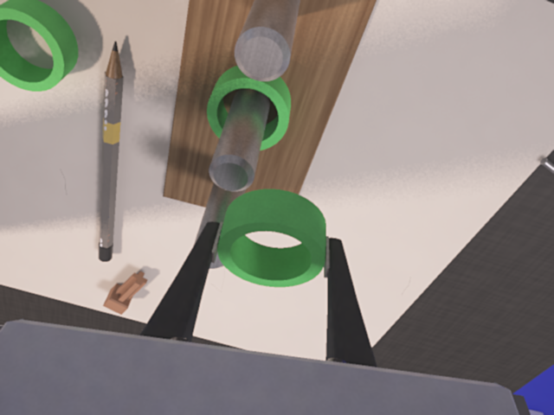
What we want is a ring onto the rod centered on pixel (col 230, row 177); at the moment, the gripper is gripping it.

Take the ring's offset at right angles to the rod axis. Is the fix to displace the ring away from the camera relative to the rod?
No

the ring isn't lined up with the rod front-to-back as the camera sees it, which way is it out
back, away from the camera

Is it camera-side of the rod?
No.

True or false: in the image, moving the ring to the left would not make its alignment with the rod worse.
True

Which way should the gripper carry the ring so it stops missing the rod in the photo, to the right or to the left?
It should carry it to the left.

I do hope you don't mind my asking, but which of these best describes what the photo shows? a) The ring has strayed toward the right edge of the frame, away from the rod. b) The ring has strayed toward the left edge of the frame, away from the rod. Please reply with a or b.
a

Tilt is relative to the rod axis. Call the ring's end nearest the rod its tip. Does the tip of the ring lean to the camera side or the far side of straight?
It leans to the camera side, by 6.6°.

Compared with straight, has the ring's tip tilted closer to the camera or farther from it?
Closer to the camera.

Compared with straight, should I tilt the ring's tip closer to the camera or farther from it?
Farther from the camera.
